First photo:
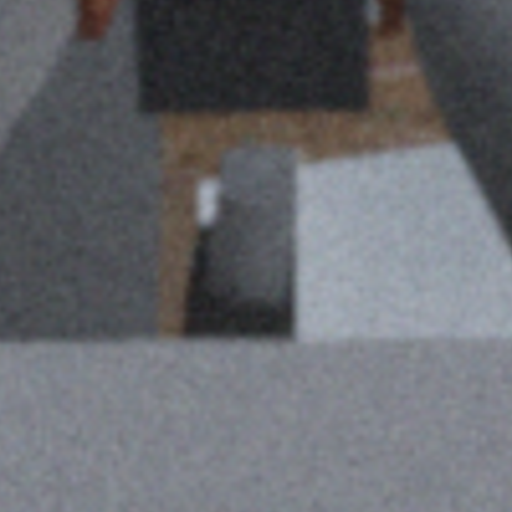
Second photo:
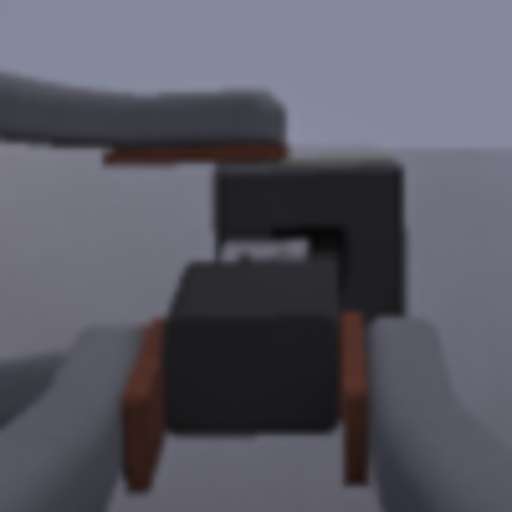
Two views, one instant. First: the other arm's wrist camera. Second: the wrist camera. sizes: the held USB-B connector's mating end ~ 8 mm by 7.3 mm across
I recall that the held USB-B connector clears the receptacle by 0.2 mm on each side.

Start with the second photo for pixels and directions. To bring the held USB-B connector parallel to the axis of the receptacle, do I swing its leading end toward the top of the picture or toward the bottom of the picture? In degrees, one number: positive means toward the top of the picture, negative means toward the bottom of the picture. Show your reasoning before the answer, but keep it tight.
Leading end at (266, 278)
30 mm back along its center line: (252, 370)
If it were straight, that would be at (266, 327)
The difference has a component of 44.1 px toward the bottom of the picture
At about 12.5 px/mm, that's 44.1 / 12.5 = 3.5 mm
Its back end leans asin(3.5 / 30) = 7° that way, so its leading end points toward the top of the picture
Answer: -7
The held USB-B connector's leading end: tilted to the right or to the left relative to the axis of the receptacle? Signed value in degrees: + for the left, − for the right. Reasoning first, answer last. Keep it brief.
Leading end at (266, 278)
30 mm back along its center line: (252, 370)
If it were straight, that would be at (266, 327)
The difference has a component of 14.5 px to the left
At about 12.57 px/mm, that's 14.5 / 12.57 = 1.2 mm
Its back end leans asin(1.2 / 30) = 2° that way, so its leading end points to the right
Answer: -2
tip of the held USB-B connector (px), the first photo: (259, 172)
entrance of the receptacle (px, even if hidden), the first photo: (258, 39)
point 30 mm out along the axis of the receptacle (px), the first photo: (264, 281)
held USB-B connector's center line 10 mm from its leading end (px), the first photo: (248, 256)
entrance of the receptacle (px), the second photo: (311, 262)
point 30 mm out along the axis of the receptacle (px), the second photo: (320, 303)
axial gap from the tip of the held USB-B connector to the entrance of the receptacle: 11.4 mm
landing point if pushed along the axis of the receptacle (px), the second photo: (266, 263)
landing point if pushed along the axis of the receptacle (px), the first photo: (256, 74)
